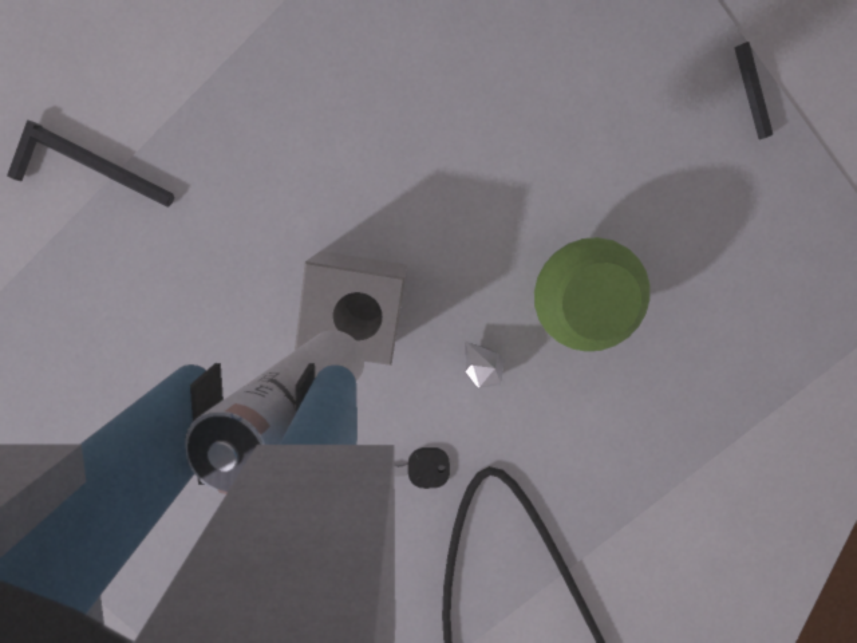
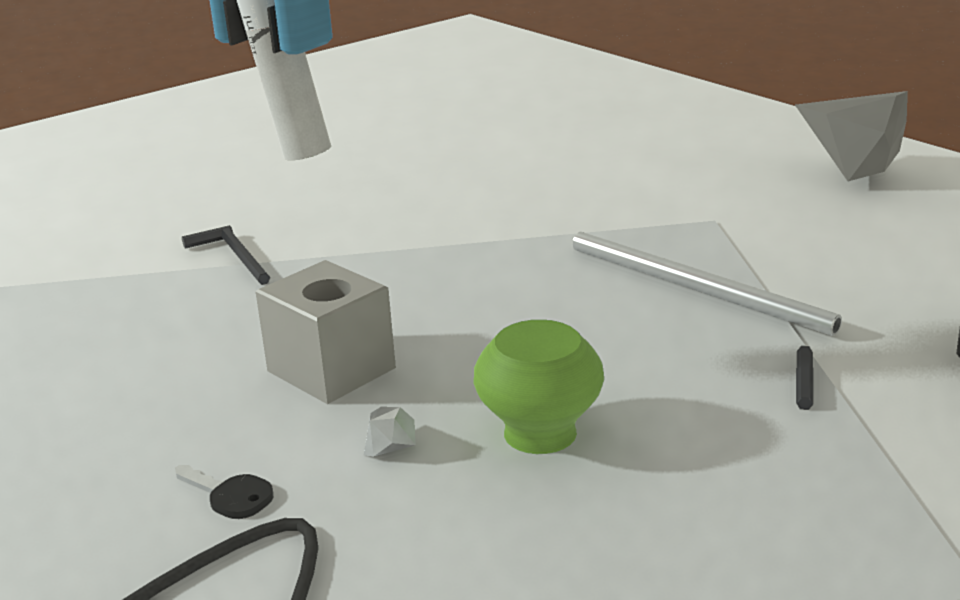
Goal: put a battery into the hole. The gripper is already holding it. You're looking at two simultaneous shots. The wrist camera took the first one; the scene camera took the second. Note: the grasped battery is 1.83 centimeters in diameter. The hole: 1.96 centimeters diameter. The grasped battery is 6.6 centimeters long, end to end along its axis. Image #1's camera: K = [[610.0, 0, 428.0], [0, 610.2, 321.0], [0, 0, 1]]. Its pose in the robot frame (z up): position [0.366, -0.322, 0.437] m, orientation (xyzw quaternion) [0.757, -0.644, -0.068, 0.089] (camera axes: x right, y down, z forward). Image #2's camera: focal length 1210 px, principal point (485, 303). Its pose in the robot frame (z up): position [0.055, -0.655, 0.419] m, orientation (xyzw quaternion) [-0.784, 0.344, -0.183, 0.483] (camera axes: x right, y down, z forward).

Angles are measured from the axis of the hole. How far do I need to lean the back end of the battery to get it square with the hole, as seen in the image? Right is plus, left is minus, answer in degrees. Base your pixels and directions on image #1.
11.9°
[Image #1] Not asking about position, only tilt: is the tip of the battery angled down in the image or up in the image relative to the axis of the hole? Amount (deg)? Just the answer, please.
up, 1.0°
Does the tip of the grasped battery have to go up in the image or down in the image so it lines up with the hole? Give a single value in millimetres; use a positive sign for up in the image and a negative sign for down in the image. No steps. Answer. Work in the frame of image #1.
0.5
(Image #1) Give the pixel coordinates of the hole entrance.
(357, 316)
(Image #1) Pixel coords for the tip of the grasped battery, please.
(335, 359)
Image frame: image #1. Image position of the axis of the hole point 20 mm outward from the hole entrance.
(352, 328)
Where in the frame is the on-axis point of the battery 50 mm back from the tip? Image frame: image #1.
(259, 424)
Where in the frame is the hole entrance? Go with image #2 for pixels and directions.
(326, 290)
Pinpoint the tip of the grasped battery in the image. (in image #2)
(308, 152)
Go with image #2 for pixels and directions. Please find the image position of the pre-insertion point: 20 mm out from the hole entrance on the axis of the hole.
(321, 244)
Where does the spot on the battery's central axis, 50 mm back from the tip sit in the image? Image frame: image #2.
(269, 20)
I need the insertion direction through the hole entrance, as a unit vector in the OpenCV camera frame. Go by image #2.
[0.04, 0.88, 0.47]
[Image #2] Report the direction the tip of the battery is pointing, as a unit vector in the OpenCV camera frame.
[0.22, 0.91, 0.36]
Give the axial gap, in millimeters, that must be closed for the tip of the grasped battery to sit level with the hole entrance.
57.8 mm
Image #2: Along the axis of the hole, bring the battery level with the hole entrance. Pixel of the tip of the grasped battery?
(324, 290)
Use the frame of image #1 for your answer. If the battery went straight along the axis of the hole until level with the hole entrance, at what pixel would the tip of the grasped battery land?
(355, 317)
